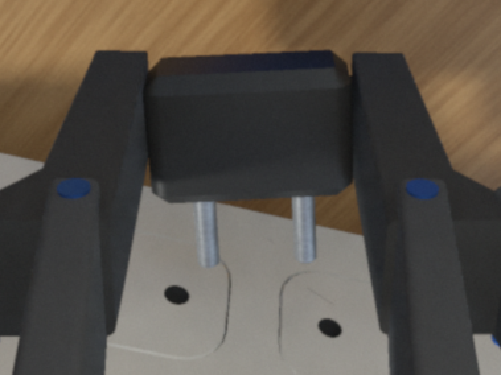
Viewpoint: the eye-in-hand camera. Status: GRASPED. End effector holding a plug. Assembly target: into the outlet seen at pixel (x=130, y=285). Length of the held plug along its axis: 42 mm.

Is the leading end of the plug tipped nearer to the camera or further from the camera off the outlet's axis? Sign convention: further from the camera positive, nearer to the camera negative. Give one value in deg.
-9
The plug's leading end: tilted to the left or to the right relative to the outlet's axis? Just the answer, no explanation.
right
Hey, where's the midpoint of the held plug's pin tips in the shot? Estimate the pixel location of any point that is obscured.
[257, 261]
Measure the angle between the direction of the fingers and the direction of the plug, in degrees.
96
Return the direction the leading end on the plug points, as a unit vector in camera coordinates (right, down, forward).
[0.04, 0.94, 0.34]
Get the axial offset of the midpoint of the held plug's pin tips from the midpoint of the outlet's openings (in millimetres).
13.9
